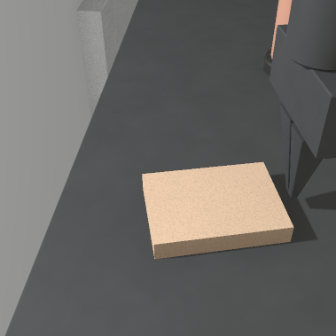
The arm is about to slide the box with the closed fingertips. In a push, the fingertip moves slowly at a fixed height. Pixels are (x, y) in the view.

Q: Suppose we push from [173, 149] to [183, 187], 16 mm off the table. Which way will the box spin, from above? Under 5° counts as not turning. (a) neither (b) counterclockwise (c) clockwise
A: b
